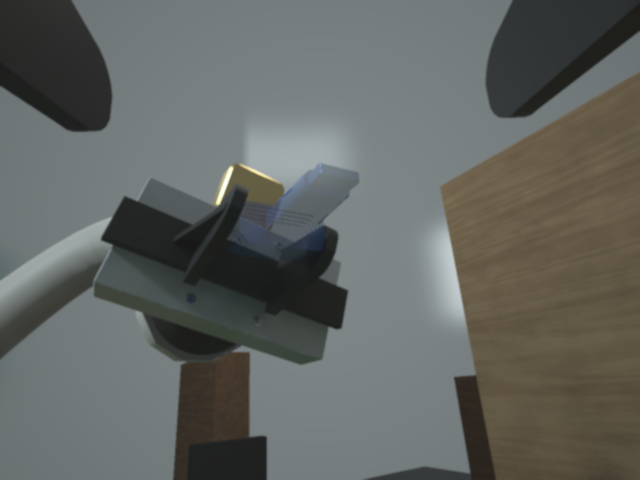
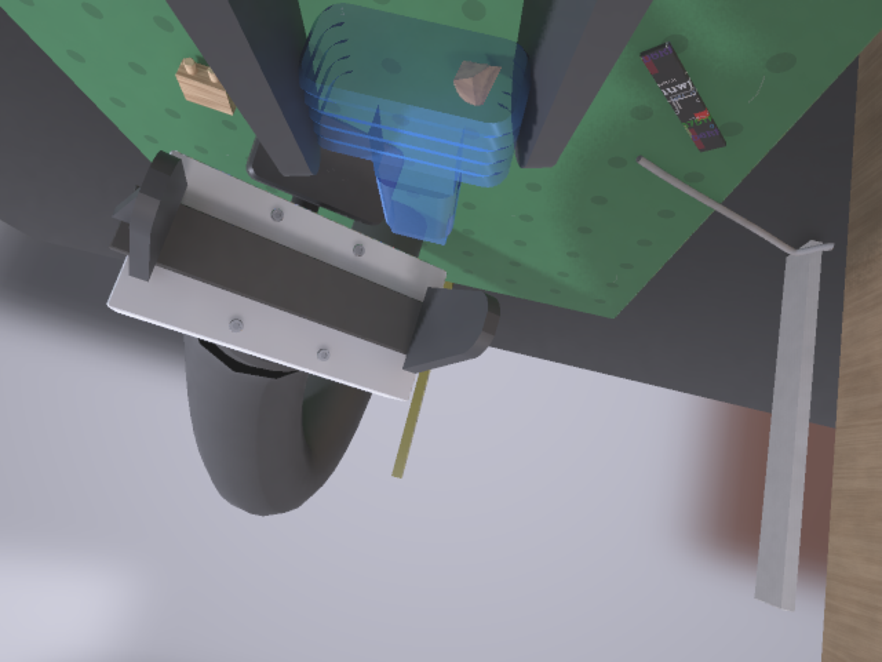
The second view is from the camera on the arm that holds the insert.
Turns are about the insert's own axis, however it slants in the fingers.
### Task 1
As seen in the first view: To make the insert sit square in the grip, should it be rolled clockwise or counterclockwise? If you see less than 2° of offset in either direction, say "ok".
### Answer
Clockwise

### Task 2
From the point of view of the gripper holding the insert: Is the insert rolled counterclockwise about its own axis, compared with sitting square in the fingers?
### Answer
No

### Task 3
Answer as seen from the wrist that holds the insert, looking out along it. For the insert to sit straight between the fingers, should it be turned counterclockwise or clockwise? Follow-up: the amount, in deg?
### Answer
Counterclockwise, 17°
